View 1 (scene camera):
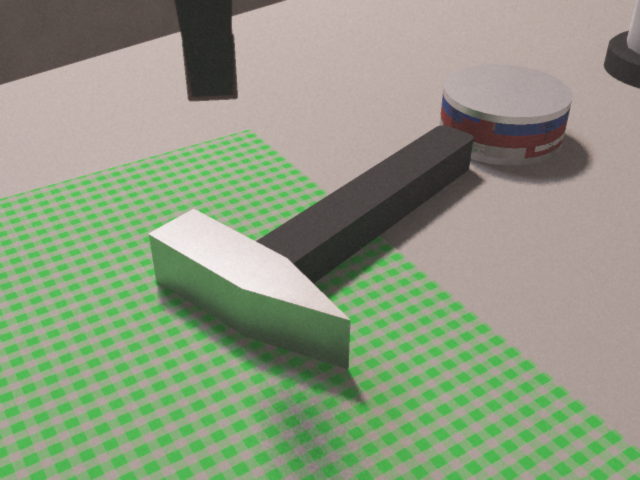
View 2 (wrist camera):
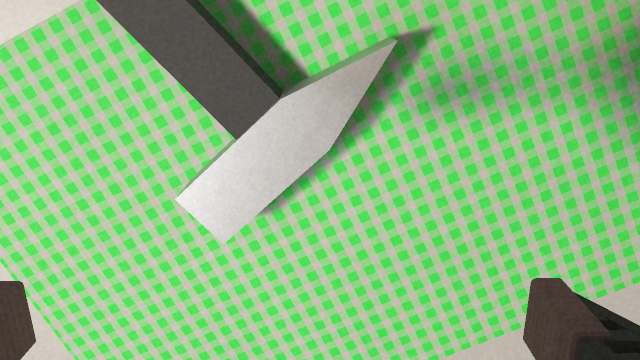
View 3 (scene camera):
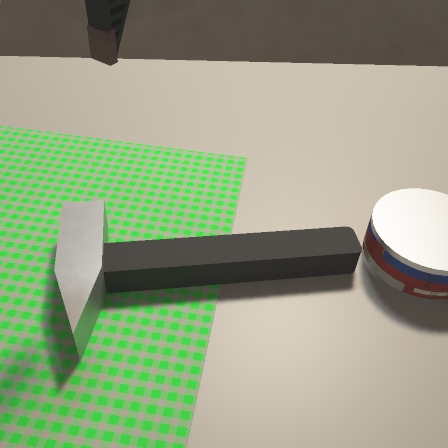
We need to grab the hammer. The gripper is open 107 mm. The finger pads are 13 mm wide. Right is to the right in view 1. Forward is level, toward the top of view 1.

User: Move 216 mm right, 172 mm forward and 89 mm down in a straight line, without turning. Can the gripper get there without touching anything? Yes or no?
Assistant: Yes
